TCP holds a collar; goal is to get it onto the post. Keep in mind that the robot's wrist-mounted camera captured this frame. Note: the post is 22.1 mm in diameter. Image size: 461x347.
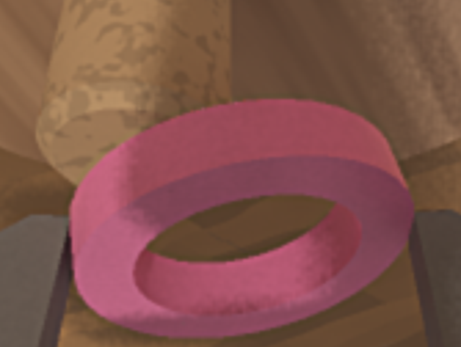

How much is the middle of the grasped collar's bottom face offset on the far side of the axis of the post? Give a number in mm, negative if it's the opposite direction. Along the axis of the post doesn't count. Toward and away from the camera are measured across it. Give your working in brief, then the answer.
Leading end at x=235, y=206, post at x=131, y=159
Gap along the axis ≈ 4.6 mm
Pushed straight on, it lands at x=235, y=172
Its miss has a component of 8.2 px farther from the camera
Scale that way ≈ 5.08 px/mm
Offset = 8.2 / 5.08 = 1.6 mm
=> 1.6
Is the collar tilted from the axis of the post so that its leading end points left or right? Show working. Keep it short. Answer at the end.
Leading end at x=235, y=206
10 mm back along its center line: x=254, y=282
If it were straight, that would be at x=235, y=285
The difference has a component of 18.7 px right
At about 9.9 px/mm, that's 18.7 / 9.9 = 1.9 mm
Its rear end leans asin(1.9 / 10) = 11° that way, so its leading end points left
=> left
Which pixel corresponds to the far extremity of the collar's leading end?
x=226, y=285
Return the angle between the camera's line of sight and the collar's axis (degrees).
56 degrees
